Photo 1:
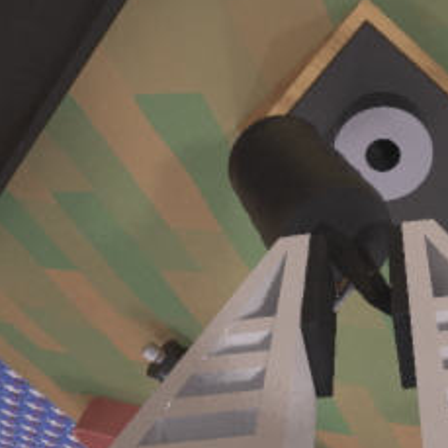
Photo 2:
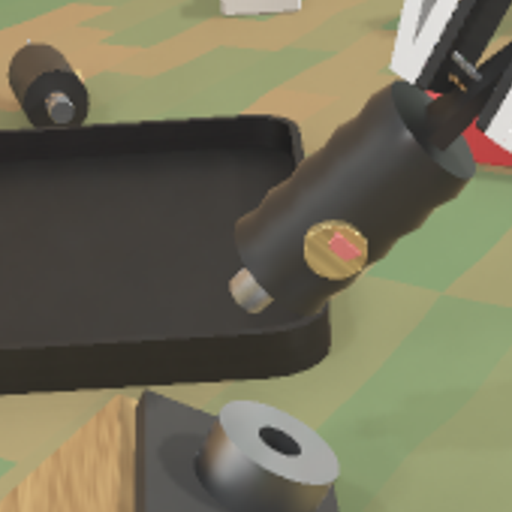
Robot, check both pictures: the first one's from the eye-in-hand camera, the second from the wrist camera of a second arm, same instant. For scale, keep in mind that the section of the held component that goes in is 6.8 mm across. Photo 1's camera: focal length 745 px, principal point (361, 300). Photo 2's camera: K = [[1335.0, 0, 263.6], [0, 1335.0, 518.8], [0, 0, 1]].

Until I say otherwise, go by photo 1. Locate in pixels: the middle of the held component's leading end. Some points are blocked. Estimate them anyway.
(268, 150)

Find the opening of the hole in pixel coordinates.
(382, 155)

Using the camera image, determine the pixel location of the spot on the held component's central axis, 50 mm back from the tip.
(360, 272)

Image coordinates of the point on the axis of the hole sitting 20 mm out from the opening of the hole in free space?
(385, 198)

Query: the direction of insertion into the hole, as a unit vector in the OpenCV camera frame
[0.00, -0.56, 0.83]

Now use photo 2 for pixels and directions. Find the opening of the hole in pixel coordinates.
(280, 441)

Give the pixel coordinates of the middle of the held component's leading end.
(245, 296)

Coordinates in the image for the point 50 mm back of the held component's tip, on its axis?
(483, 85)

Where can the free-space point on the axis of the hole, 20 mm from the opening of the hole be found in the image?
(341, 334)

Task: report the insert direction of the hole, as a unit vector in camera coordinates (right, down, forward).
[-0.44, 0.75, 0.49]

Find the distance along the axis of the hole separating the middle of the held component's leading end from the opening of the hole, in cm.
1.15 cm

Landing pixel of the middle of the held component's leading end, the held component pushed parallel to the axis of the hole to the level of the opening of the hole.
(214, 354)

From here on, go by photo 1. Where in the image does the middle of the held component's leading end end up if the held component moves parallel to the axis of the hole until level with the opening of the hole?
(274, 128)

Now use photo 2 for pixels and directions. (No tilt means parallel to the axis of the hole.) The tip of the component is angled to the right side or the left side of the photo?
It is angled to the left side.

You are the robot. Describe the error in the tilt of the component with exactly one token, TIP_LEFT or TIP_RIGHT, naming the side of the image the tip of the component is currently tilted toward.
TIP_LEFT

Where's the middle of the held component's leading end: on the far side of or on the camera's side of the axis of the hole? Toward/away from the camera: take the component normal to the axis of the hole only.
far side

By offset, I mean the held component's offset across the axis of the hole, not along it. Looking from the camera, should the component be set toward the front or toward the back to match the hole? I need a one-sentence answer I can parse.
It should be set toward the front.

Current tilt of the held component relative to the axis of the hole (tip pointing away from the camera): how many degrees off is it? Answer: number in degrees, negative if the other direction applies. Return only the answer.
9

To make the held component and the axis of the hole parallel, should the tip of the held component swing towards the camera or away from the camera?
towards

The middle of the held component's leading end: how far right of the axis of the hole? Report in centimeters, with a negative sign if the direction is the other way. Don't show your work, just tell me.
-1.57
